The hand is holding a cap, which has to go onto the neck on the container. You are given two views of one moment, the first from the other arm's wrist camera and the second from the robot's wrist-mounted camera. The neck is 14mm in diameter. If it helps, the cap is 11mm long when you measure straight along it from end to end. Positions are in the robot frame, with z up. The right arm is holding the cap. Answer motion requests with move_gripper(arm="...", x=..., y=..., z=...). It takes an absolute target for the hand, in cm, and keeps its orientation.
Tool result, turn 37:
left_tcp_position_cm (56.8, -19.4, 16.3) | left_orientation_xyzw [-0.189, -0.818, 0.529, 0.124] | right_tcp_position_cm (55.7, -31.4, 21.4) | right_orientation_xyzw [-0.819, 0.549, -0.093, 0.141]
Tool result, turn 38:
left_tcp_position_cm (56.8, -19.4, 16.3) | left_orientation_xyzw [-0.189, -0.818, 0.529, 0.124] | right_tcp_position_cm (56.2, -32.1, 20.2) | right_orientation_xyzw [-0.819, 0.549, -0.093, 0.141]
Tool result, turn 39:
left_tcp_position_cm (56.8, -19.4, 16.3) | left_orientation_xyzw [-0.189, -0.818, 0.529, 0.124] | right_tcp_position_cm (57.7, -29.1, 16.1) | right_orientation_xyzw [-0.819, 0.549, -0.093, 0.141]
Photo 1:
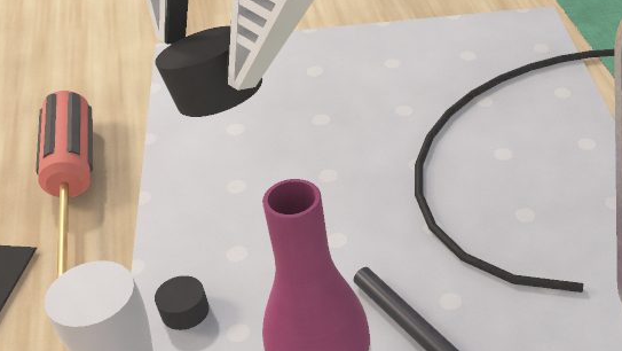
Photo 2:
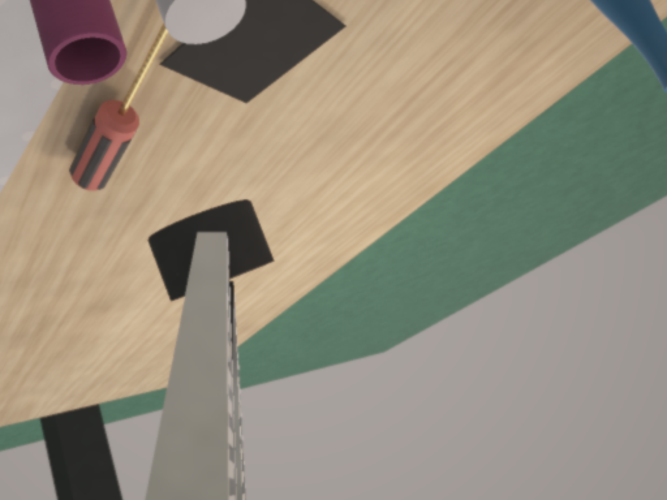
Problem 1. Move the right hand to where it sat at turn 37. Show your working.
Now at (57.7, -29.1, 16.1)
Move by (-2.0, -2.3, 5.3)
x: 57.7 - 2.0 = 55.7
y: -29.1 - 2.3 = -31.4
z: 16.1 + 5.3 = 21.4
So: move_gripper(arm="right", x=55.7, y=-31.4, z=21.4)
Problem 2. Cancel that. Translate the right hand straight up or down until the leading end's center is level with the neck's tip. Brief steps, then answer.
Now at (57.7, -29.1, 16.1)
Move by (0.0, 0.0, -3.4)
x: 57.7 + 0.0 = 57.7
y: -29.1 + 0.0 = -29.1
z: 16.1 - 3.4 = 12.7
So: move_gripper(arm="right", x=57.7, y=-29.1, z=12.7)
